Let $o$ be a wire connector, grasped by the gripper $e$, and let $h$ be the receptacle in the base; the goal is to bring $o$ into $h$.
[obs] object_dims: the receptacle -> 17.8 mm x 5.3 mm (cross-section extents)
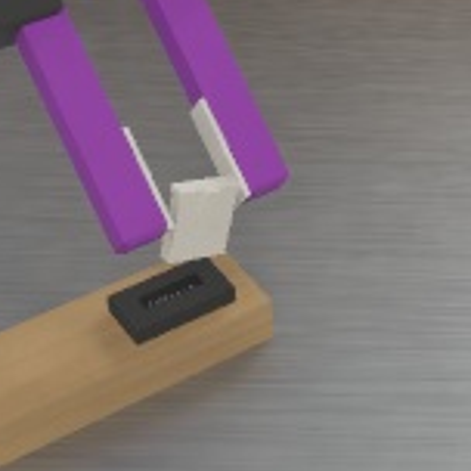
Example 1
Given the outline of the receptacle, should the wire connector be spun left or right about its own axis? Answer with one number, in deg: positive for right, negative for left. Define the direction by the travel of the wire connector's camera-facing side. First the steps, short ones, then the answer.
Across its bottom, its midline runs from [163, 260] to [220, 250]
Matched to the receptacle, that would run from [163, 260] to [220, 250]
So it's rolled about 0°
Answer: 0
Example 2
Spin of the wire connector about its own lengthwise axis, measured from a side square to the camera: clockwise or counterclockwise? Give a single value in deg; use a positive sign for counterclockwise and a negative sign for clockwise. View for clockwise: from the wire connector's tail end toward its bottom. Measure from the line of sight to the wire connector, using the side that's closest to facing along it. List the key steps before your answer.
Across its bottom, its midline runs from [163, 260] to [220, 250]
Square to the camera, that would run from [160, 250] to [223, 260]
So it's rolled about 34° counterclockwise
Answer: 34
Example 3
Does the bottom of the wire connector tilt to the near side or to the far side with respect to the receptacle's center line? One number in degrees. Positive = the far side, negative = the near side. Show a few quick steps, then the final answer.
If it were straight, the wire connector would be seen about 50° from end-on
It's seen about 57° from end-on
Its tail end leans 57 - 50 = 7° to the far side, so its bottom points to the near side
Answer: -7
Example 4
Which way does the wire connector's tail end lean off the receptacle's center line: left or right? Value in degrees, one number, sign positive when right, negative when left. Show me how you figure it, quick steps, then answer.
Bottom at [192, 255]
20 mm back along its center line: [204, 193]
If it were straight, that would be at [184, 198]
The difference has a component of 20.6 px right
At about 3.87 px/mm, that's 20.6 / 3.87 = 5.3 mm
Its tail end leans asin(5.3 / 20) = 15° that way, so its bottom points left
Answer: 15
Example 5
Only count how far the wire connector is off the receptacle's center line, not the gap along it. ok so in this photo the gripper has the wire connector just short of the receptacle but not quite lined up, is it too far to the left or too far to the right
too far to the right
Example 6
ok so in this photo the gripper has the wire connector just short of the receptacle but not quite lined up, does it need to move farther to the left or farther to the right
farther to the left
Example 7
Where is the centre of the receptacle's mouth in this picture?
[170, 290]
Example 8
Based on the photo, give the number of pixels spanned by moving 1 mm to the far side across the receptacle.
2.4
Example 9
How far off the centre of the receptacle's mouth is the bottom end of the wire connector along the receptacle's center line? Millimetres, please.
12.8 mm
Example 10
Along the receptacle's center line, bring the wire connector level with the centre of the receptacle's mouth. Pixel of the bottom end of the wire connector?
[196, 289]
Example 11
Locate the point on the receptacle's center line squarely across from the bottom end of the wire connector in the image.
[165, 255]
